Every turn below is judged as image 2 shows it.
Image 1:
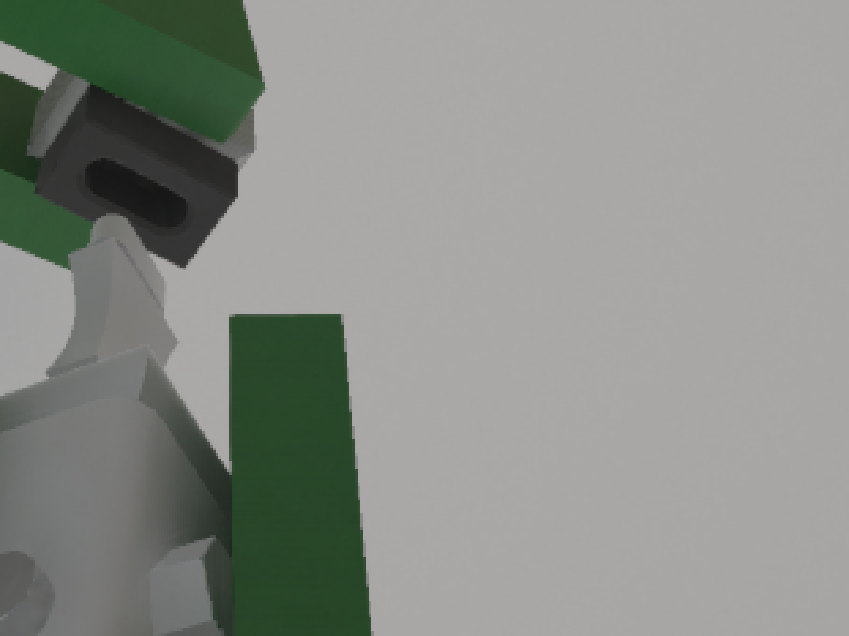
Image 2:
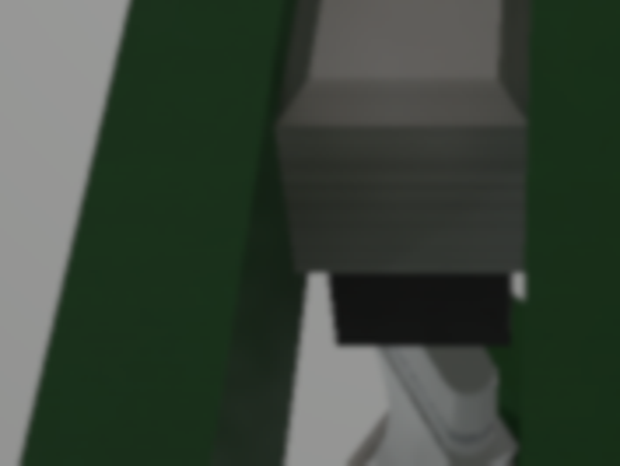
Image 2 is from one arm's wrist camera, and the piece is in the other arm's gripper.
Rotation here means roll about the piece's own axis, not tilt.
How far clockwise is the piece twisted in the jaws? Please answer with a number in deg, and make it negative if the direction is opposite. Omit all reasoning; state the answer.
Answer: 25
